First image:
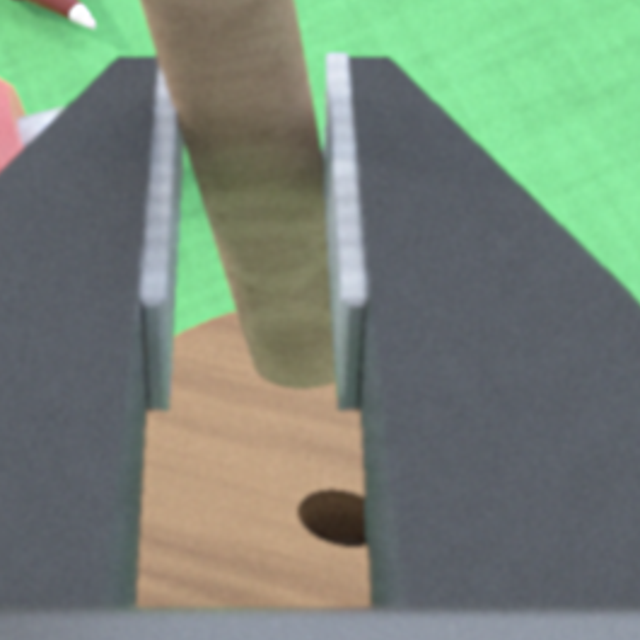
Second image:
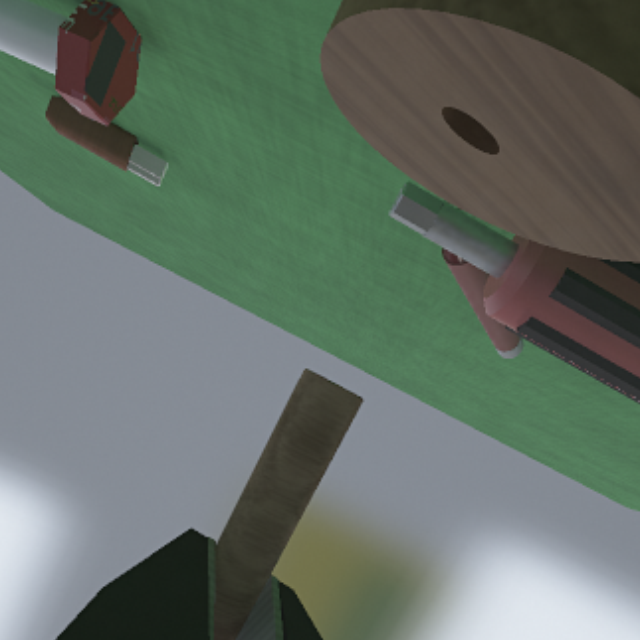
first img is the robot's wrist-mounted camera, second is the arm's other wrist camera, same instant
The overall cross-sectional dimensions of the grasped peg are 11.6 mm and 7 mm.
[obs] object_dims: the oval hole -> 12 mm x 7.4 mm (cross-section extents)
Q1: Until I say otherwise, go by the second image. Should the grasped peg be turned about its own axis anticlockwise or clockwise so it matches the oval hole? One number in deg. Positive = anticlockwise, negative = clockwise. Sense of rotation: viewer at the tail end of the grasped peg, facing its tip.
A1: -18
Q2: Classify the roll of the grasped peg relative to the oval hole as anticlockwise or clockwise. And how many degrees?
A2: 18° anticlockwise
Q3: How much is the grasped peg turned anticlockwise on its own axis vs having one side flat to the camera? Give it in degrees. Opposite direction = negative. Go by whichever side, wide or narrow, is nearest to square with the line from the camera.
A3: -20
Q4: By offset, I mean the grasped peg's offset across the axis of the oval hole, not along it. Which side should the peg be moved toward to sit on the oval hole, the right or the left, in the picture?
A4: right
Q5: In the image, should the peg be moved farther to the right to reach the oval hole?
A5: Yes
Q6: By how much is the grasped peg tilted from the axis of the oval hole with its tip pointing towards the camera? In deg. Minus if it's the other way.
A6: 1
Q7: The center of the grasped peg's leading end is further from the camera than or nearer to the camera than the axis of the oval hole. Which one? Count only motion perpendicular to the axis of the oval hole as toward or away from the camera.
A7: further
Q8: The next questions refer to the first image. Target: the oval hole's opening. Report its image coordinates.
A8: (342, 518)
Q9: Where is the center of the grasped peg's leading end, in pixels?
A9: (306, 360)
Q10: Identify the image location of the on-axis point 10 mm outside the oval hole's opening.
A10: (335, 488)
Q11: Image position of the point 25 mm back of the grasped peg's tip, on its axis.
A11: (276, 238)
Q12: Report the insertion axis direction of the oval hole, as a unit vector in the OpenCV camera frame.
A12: [0.13, 0.54, 0.83]
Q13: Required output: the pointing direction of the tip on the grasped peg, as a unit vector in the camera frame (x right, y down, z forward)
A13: [0.14, 0.55, 0.82]
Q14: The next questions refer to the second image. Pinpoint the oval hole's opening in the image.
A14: (471, 131)
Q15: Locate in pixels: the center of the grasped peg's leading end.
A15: (335, 383)
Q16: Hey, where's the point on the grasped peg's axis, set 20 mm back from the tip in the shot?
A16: (279, 491)
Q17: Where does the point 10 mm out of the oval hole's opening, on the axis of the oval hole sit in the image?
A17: (435, 199)
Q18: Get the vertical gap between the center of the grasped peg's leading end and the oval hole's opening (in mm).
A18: 40.1
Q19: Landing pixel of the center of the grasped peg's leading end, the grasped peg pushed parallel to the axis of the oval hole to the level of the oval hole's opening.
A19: (463, 135)
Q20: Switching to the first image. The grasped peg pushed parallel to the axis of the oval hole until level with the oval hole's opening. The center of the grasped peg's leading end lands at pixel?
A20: (339, 497)
